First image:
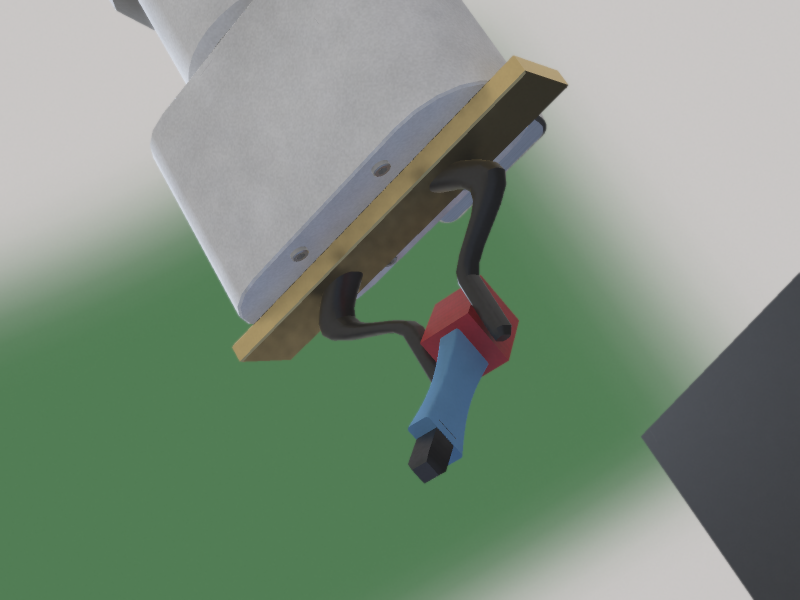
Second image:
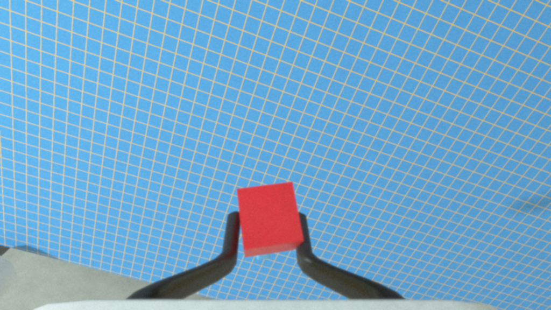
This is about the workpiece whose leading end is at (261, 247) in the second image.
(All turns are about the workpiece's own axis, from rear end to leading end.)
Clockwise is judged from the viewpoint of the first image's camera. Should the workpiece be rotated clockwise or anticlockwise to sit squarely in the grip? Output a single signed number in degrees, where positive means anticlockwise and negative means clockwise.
9
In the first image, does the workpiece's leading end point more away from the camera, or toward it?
Toward
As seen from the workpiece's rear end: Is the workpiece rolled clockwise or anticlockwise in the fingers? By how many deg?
9° anticlockwise
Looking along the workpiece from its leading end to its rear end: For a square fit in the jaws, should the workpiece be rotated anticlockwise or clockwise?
Anticlockwise
